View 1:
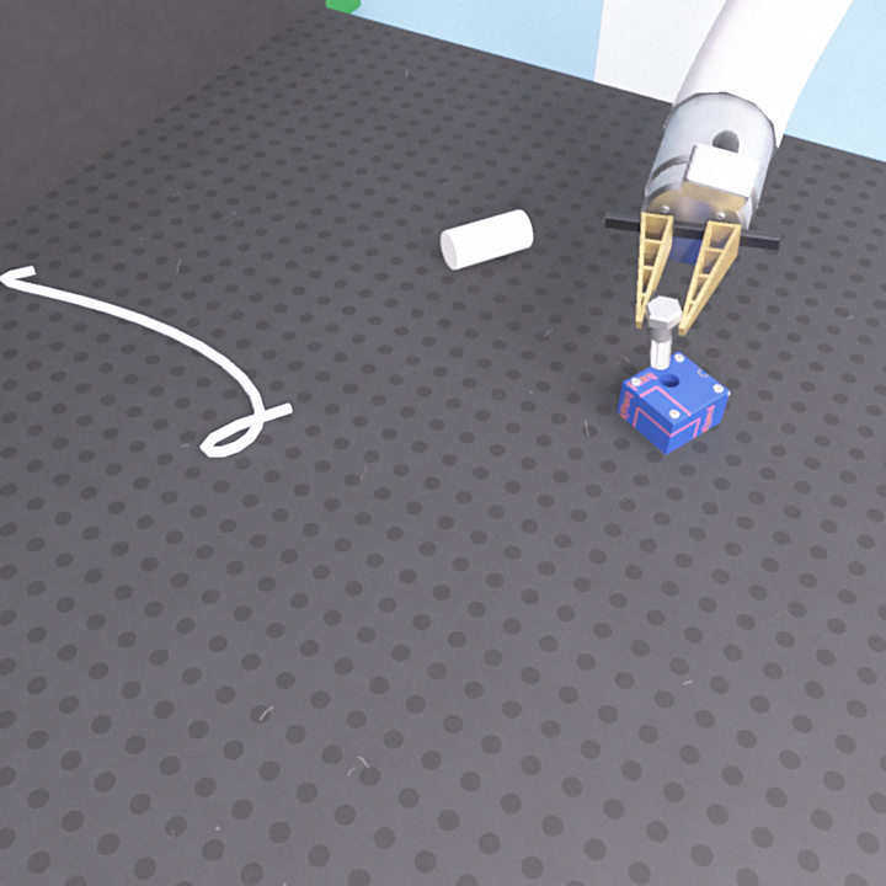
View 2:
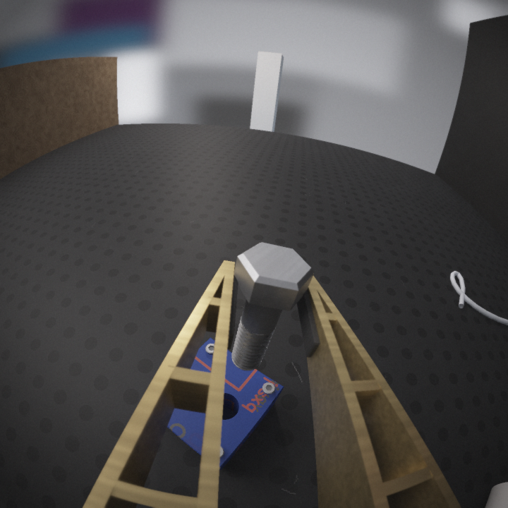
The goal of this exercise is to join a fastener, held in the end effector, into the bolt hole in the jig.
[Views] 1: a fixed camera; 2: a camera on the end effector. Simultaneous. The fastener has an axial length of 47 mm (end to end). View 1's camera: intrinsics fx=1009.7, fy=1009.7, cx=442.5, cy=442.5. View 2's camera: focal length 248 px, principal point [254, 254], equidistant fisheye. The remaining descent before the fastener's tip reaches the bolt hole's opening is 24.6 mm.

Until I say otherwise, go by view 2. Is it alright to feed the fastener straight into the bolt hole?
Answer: Not yet. Tilt the fastener's top 6° left and 6° toward the camera, pivoting on its lower end. Shift the fastener 7.2 mm left and 13.4 mm toward the camera. Then guide it straight in.
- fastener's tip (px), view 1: [659, 362]
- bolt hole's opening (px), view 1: [669, 380]
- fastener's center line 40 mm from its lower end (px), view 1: [662, 316]
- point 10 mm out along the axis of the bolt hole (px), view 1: [672, 369]
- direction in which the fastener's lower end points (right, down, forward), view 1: [0.12, 0.62, 0.78]
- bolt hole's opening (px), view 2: [224, 406]
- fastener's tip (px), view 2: [246, 358]
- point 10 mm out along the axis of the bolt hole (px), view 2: [224, 399]
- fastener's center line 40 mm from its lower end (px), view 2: [271, 281]
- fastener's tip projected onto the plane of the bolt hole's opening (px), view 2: [242, 381]
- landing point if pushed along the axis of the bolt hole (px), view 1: [653, 391]
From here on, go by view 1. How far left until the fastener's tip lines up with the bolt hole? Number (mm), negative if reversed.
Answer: -8.2
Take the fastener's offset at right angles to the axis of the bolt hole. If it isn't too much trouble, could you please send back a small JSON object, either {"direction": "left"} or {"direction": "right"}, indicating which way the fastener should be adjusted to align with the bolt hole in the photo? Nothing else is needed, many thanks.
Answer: {"direction": "right"}
